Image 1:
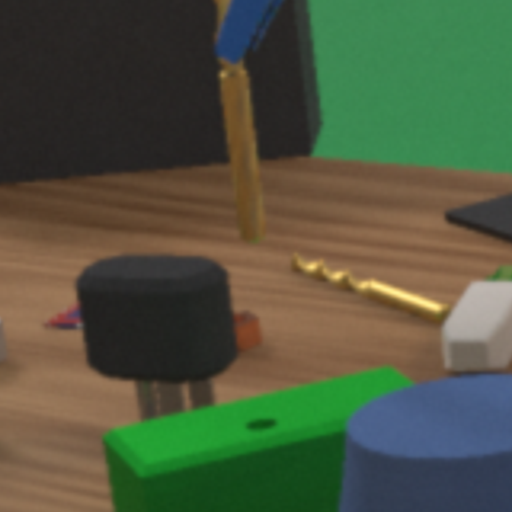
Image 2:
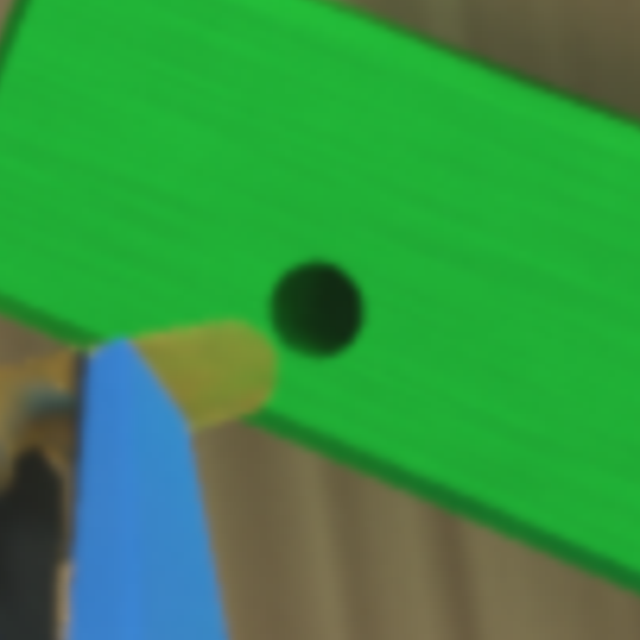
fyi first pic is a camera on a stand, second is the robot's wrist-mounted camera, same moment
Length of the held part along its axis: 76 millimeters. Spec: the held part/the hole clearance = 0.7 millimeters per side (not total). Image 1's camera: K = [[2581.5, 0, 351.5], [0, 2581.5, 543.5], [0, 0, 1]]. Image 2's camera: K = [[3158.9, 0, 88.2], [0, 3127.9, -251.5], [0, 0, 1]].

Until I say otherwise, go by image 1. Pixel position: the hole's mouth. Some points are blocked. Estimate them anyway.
(261, 424)
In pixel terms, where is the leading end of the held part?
(253, 239)
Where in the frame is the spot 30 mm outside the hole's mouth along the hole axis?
(242, 285)
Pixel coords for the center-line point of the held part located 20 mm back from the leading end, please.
(241, 141)
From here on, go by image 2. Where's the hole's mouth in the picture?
(316, 310)
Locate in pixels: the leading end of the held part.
(232, 368)
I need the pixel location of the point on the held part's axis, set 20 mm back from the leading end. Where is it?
(148, 389)
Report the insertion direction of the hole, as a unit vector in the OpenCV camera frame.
[0.28, 0.12, 0.95]
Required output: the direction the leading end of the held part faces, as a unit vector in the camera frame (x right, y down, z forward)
[0.26, 0.14, 0.96]
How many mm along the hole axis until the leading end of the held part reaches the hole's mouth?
38.9 mm
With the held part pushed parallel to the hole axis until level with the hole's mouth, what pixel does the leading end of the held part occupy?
(365, 326)
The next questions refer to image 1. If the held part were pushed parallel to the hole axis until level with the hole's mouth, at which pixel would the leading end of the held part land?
(276, 420)
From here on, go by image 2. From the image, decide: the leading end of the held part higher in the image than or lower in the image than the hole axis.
lower
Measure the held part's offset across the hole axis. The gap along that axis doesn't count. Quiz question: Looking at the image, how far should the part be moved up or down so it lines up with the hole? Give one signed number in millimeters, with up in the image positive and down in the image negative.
+1.1 mm
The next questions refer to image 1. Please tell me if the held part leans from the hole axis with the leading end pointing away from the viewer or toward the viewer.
toward
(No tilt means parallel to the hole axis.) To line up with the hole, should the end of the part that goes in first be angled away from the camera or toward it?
away
